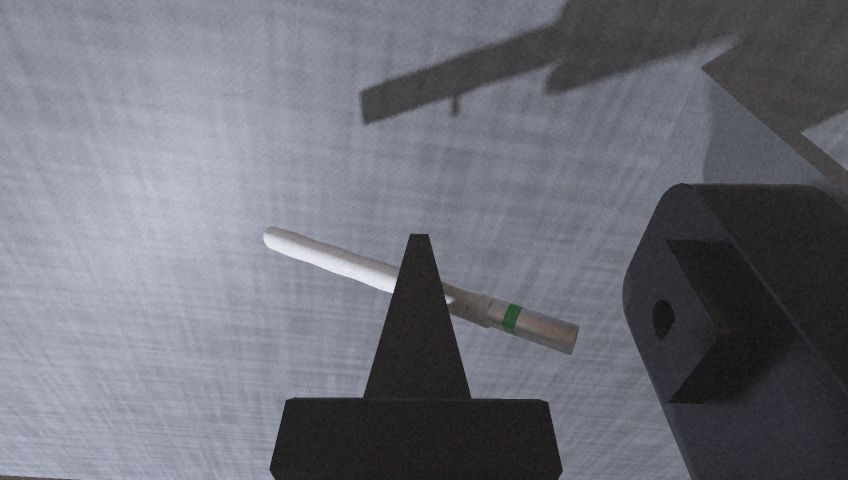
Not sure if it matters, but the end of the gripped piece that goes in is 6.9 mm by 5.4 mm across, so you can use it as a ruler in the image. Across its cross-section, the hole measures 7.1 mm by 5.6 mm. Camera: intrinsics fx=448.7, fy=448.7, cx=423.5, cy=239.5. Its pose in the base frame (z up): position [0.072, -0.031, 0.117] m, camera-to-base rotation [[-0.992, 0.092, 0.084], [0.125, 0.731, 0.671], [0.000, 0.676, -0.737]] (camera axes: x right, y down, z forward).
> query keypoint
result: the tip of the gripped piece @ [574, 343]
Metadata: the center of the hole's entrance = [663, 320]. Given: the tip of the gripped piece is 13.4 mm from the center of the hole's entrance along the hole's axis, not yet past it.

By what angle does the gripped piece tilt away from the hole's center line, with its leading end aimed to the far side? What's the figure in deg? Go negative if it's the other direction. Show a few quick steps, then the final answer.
If it were straight, the gripped piece would be seen about 71° from end-on
It's seen about 93° from end-on
Its tail end leans 93 - 71 = 22° to the far side, so its leading end points to the near side
Answer: -22
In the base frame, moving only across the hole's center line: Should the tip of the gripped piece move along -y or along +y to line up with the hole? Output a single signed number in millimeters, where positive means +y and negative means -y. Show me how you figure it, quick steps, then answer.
Move toward the bottom of the picture ≈ -4.2 mm, along [0.08, 0.58, 0.81]
Move to the far side ≈ -7.7 mm, along [0.11, 0.80, -0.59]
y: -4.2 × 0.58 + -7.7 × 0.8 = -8.6 mm
Answer: -8.6
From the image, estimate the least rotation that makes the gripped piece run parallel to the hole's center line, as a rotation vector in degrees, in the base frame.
[-4, -28, -6]
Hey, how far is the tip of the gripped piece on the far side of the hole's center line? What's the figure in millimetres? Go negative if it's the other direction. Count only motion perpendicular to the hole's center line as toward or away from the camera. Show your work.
Leading end at [574, 343], hole at [663, 320]
Gap along the axis ≈ 13.4 mm
Pushed straight in, it lands at [644, 343]
Its miss has a component of 21.4 px to the far side
Scale that way ≈ 2.78 px/mm
Offset = 21.4 / 2.78 = 7.7 mm
Answer: 7.7
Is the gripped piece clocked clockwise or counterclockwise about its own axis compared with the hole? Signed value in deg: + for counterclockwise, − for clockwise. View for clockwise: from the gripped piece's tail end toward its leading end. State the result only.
-25
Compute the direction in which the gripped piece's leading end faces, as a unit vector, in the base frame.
[-0.88, 0.02, 0.48]
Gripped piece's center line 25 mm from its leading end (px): [456, 301]
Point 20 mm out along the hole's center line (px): [550, 319]
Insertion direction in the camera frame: [1.00, 0.01, 0.01]
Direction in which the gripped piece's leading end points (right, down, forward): [0.87, 0.26, -0.41]
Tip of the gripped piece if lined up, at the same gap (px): [587, 319]
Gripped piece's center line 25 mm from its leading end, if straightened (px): [444, 342]
